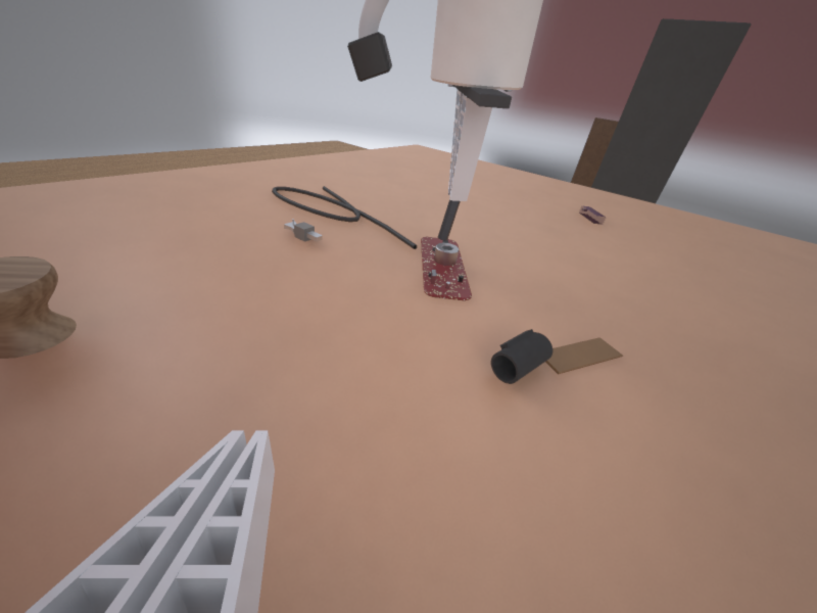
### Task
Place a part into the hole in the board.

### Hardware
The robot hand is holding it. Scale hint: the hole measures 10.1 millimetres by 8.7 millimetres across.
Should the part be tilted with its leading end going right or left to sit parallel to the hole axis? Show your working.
Leading end at (442, 239)
30 mm back along its center line: (453, 204)
If it were straight, that would be at (449, 204)
The difference has a component of 4.4 px right
At about 1.23 px/mm, that's 4.4 / 1.23 = 3.6 mm
Its tail end leans asin(3.6 / 30) = 7° that way, so its leading end points left
=> Right

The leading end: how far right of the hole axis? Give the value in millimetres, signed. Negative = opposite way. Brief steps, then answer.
Leading end at (442, 239), hole at (447, 247)
Gap along the axis ≈ 2.9 mm
Pushed straight in, it lands at (441, 242)
Its miss has a component of 6.6 px left
Scale that way ≈ 1.18 px/mm
Offset = 6.6 / 1.18 = 5.6 mm
=> -5.6

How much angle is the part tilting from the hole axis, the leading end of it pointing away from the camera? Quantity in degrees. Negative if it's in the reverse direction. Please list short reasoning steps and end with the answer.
If it were straight, the part would be seen about 68° from end-on
It's seen about 79° from end-on
Its tail end leans 79 - 68 = 11° away from the camera, so its leading end points towards the camera
=> -11

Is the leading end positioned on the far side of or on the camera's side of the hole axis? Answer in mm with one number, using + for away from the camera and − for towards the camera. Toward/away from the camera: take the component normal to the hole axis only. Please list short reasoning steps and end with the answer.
Leading end at (442, 239), hole at (447, 247)
Gap along the axis ≈ 2.9 mm
Pushed straight in, it lands at (441, 242)
Its miss has a component of 3.8 px away from the camera
Scale that way ≈ 0.46 px/mm
Offset = 3.8 / 0.46 = 8.3 mm
=> 8.3

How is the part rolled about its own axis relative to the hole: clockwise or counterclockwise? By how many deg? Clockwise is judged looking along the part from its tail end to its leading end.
Hard to tell from this view: somewhere between 4° clockwise and 40° counterclockwise. I'd look again from closer, or from another side.
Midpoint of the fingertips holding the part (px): (457, 197)
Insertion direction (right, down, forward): [-0.13, 0.82, 0.55]
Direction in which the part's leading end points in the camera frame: [-0.27, 0.88, 0.39]
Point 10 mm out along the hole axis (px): (449, 236)
